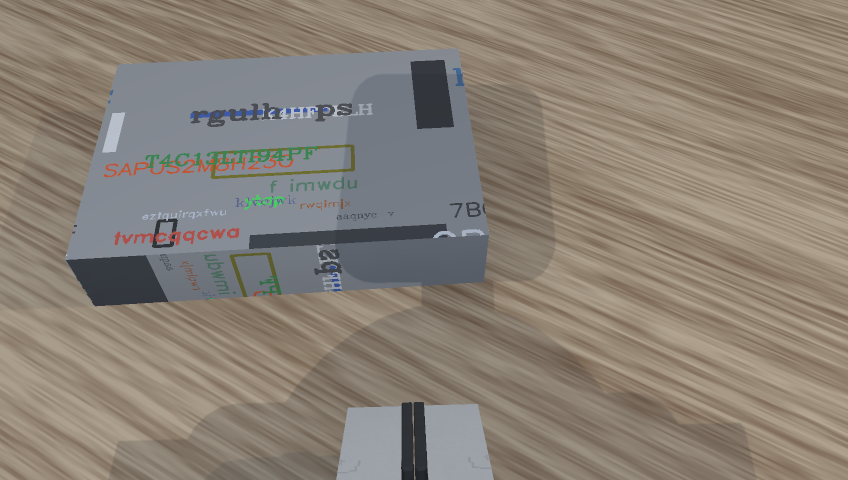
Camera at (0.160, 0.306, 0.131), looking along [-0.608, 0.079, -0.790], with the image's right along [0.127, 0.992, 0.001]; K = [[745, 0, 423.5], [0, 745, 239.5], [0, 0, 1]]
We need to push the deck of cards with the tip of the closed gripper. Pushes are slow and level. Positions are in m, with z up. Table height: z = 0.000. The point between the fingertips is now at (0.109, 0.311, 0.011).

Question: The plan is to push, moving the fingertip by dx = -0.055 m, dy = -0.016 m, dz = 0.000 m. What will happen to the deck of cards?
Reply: It slides along with almost no turn.
